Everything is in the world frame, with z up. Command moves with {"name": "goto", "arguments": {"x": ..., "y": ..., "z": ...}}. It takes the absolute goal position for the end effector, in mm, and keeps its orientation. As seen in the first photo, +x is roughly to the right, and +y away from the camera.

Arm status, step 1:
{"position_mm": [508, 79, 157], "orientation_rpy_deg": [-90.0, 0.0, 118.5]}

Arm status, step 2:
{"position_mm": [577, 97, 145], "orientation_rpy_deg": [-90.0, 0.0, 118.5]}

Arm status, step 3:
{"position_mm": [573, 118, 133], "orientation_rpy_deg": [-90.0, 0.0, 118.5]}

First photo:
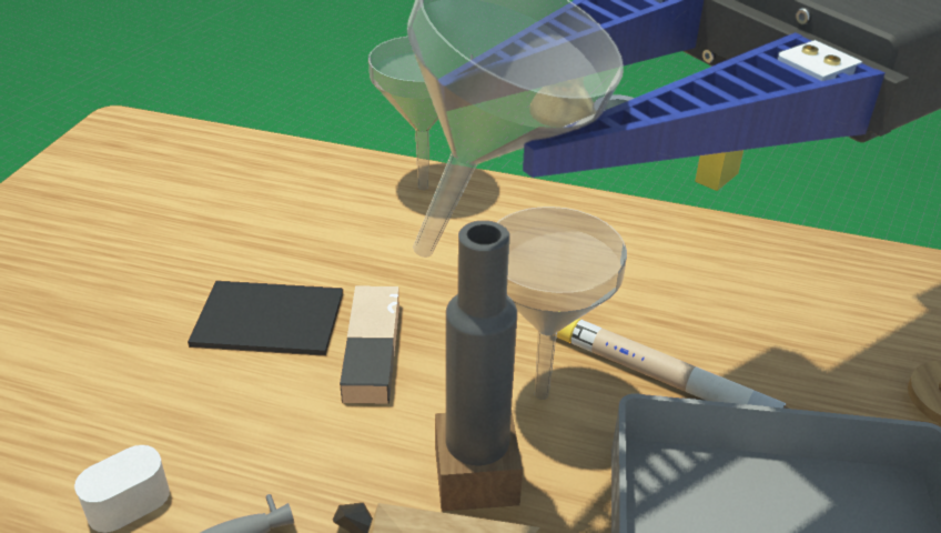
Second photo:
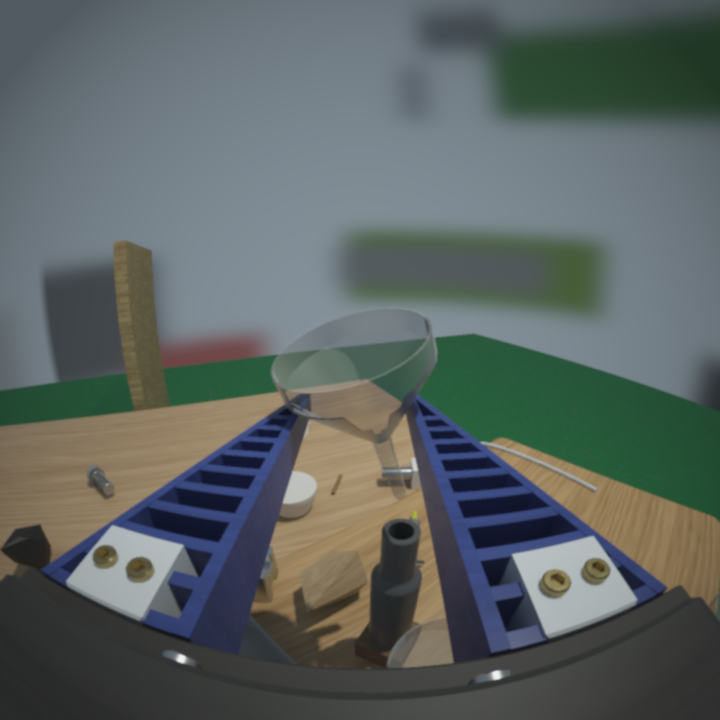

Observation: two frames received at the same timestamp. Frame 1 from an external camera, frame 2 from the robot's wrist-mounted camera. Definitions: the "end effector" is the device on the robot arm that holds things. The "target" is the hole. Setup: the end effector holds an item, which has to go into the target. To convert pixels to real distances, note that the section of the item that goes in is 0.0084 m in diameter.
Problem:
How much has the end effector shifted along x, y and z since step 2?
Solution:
[-4, 21, -12]
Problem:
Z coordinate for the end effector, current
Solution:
133 mm
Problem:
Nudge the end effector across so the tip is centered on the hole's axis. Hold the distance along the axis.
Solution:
{"name": "goto", "arguments": {"x": 594, "y": 128, "z": 133}}
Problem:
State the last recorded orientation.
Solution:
[-90.0, 0.0, 118.5]
